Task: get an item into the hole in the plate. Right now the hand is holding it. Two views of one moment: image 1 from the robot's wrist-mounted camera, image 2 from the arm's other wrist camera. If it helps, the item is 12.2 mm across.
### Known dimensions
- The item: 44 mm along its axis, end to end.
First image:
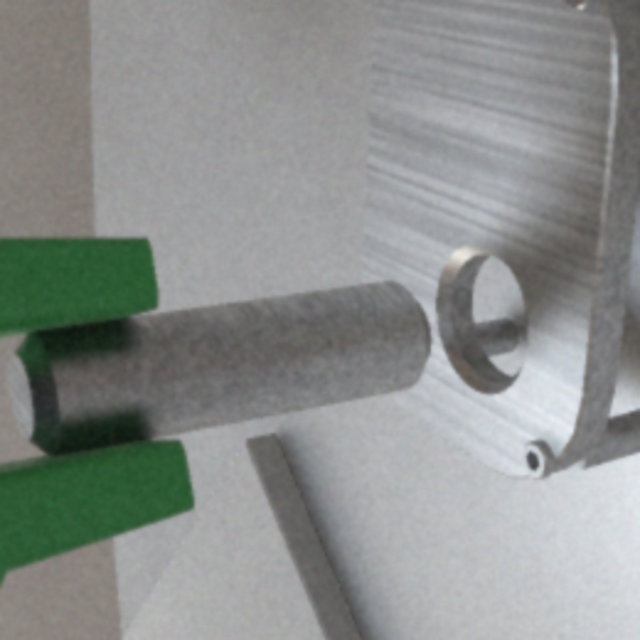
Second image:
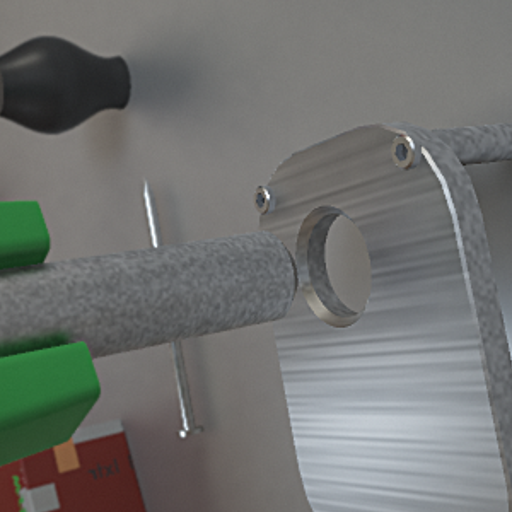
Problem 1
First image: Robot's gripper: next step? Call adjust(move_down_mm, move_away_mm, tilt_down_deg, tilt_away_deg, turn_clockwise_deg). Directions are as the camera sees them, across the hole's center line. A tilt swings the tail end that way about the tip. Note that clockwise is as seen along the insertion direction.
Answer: adjust(0.0, -0.7, 0, 0, 0)
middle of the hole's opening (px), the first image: (479, 320)
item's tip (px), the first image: (410, 332)
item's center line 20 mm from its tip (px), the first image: (249, 360)
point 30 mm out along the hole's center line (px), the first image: (245, 361)
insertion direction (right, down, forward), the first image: [0.83, -0.11, 0.54]
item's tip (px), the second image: (280, 273)
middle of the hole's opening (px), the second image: (331, 266)
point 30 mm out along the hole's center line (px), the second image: (141, 299)
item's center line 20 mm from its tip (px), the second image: (149, 296)
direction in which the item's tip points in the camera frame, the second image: [0.83, -0.12, 0.54]
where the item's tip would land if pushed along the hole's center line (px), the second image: (333, 264)
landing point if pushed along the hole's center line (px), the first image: (476, 320)
